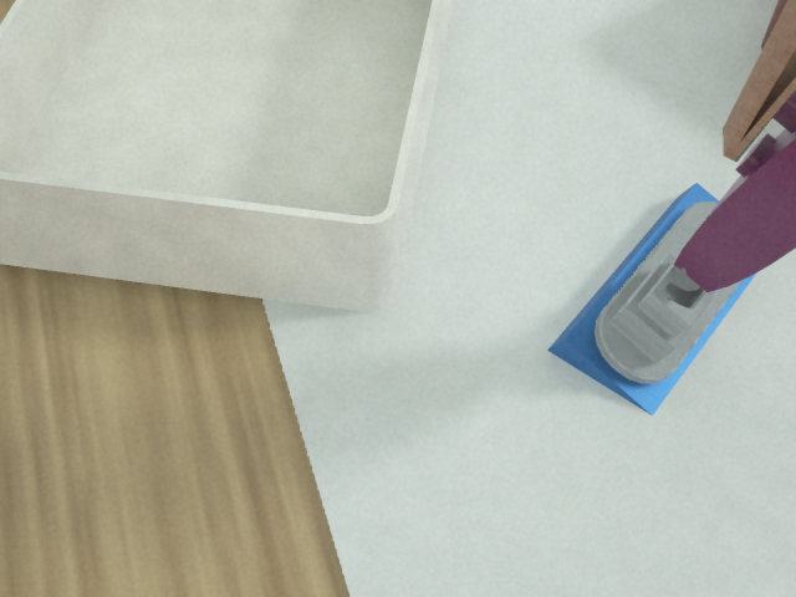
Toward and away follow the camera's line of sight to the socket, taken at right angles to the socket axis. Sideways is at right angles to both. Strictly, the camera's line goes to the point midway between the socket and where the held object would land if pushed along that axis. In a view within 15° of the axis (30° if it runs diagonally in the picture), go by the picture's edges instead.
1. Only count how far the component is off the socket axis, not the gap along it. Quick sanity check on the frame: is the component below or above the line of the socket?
Above
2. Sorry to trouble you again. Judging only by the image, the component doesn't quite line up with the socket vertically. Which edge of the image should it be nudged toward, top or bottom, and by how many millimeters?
Bottom, 2.2 mm
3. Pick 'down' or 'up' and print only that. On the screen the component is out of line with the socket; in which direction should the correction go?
down
